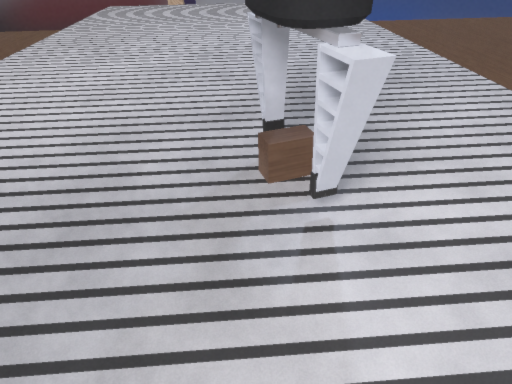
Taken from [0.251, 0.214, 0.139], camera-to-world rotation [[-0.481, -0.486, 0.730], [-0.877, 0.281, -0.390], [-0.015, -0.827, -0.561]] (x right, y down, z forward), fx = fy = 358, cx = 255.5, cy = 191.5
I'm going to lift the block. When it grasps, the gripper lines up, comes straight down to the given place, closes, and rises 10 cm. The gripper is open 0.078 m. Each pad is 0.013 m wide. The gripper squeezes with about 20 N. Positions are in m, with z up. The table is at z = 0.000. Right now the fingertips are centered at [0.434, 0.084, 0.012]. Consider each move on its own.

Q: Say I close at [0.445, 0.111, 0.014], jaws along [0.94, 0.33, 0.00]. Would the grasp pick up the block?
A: No.

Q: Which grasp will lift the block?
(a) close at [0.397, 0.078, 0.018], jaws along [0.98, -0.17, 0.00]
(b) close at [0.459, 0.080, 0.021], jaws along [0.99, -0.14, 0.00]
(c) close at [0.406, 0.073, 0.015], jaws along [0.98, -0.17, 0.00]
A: (b)

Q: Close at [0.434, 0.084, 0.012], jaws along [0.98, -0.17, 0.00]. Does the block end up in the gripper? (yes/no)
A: yes

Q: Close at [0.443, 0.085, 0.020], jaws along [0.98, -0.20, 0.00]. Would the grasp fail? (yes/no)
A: no

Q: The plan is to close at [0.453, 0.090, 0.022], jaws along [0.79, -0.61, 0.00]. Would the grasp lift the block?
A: Yes.
